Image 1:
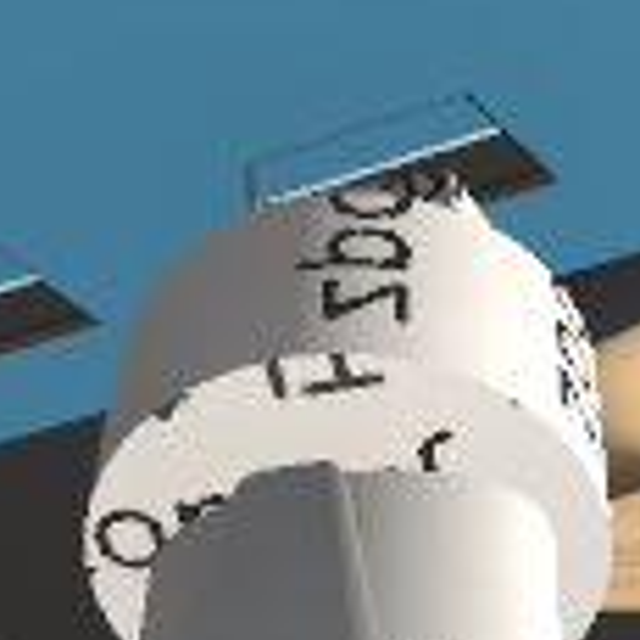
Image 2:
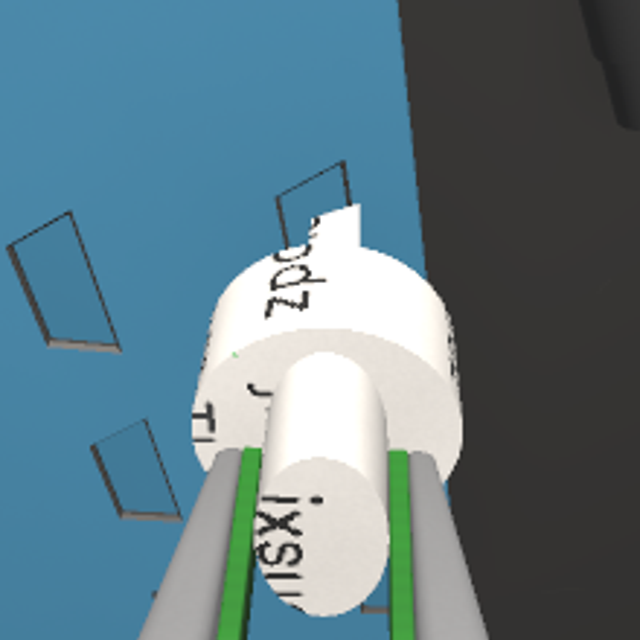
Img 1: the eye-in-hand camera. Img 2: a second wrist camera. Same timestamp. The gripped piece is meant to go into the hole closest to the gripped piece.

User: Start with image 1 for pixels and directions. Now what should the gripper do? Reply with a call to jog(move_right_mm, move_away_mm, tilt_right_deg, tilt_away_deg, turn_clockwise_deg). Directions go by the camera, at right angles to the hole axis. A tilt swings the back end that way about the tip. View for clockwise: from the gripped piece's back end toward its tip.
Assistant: jog(1.4, -2.3, 3, 8, -8)
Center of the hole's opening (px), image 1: [379, 181]
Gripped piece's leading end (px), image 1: [363, 222]
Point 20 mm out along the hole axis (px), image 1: [386, 353]
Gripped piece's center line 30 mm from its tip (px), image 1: [353, 457]
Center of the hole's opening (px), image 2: [321, 244]
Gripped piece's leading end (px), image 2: [335, 261]
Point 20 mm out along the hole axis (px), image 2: [335, 317]
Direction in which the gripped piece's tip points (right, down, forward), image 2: [0.02, -0.66, 0.75]
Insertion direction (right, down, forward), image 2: [-0.12, -0.64, 0.75]
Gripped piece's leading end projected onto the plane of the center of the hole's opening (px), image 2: [334, 253]
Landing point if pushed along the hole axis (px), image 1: [363, 203]
